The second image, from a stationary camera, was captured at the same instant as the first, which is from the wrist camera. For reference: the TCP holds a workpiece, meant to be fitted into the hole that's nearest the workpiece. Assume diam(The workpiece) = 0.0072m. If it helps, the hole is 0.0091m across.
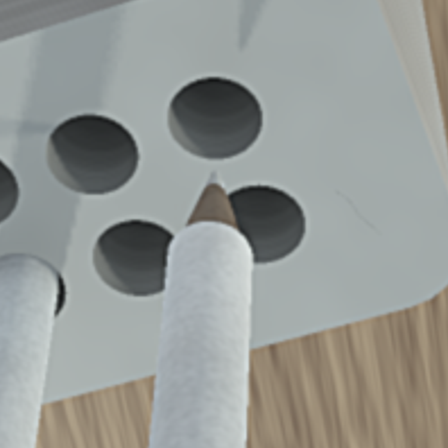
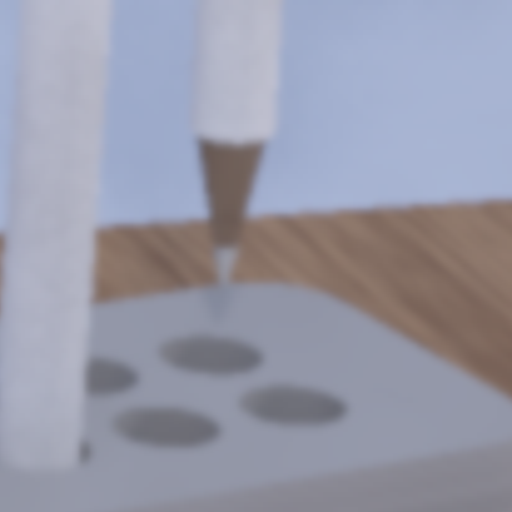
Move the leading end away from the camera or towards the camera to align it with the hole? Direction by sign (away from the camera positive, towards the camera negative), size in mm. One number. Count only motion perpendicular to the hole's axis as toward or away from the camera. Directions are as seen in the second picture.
+1.6

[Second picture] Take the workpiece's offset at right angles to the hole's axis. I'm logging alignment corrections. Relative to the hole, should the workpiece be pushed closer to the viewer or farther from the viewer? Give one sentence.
It should be pushed farther from the viewer.

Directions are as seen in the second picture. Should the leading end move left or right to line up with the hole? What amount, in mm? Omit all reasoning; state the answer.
left, 0.6 mm

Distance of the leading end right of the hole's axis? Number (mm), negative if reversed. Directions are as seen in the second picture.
+0.6

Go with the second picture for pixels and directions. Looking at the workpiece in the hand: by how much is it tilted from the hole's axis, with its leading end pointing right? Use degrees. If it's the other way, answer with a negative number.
+1
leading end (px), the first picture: (215, 173)
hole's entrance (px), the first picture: (214, 118)
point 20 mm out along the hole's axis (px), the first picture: (211, 236)
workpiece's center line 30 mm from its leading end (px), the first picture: (202, 374)
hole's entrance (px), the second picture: (210, 355)
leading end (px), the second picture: (223, 282)
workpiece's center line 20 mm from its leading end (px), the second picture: (235, 56)
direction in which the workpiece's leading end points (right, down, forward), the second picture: [-0.05, 0.96, 0.26]
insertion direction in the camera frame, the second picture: [-0.07, 0.96, 0.26]
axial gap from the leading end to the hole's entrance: 7.2 mm
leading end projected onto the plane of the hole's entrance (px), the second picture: (217, 362)
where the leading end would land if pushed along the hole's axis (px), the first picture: (216, 133)

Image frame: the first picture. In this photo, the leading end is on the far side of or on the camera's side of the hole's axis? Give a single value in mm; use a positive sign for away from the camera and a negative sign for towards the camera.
+1.7

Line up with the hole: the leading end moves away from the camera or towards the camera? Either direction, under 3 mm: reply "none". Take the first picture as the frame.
none
